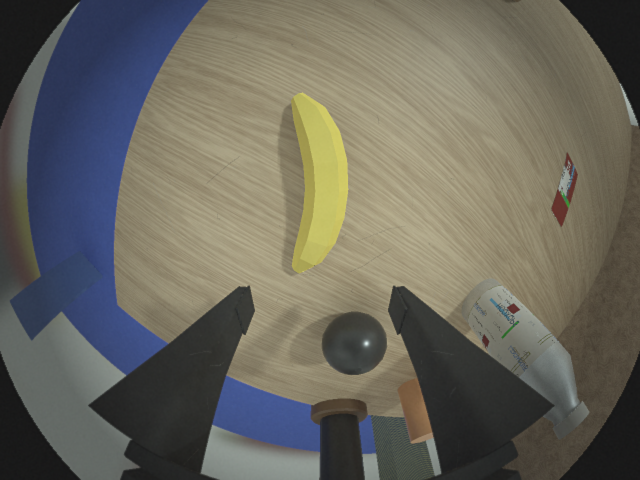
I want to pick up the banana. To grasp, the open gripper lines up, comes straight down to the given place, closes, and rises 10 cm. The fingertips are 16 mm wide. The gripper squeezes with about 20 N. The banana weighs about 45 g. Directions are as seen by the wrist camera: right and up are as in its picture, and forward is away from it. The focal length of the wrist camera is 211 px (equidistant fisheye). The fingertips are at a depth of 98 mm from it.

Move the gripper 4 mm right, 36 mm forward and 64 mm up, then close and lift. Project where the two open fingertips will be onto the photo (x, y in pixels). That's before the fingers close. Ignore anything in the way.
[276, 187] and [378, 187]

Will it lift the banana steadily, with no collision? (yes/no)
yes
